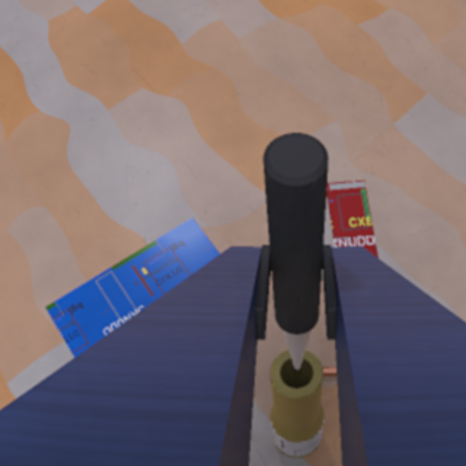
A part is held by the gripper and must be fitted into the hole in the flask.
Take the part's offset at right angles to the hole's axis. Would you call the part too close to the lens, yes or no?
Yes
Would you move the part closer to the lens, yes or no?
No
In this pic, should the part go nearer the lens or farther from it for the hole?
Farther
